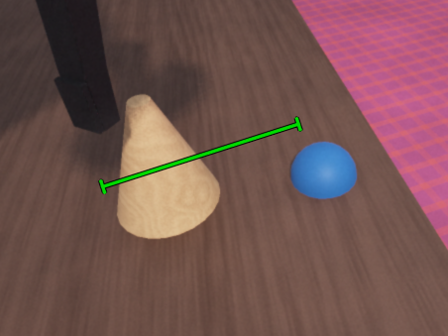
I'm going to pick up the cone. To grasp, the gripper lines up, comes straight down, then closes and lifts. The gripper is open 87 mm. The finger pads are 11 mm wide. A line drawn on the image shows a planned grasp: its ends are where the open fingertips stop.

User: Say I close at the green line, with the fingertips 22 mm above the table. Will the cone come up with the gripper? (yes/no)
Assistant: yes
